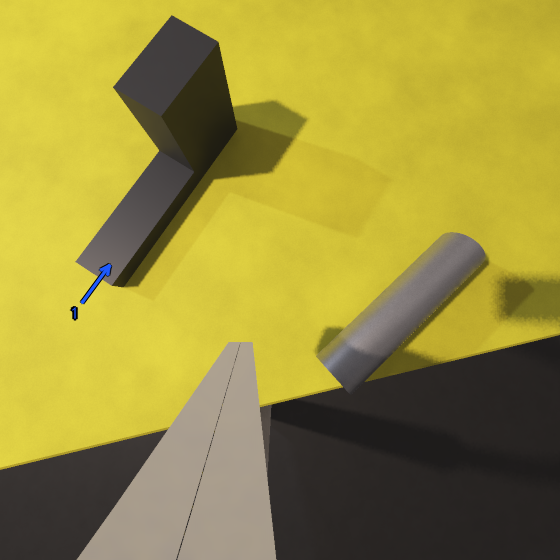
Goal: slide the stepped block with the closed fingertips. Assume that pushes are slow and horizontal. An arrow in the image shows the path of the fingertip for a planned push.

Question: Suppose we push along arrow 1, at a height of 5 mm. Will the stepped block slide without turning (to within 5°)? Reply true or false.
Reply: true

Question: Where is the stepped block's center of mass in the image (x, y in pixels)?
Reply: [174, 144]
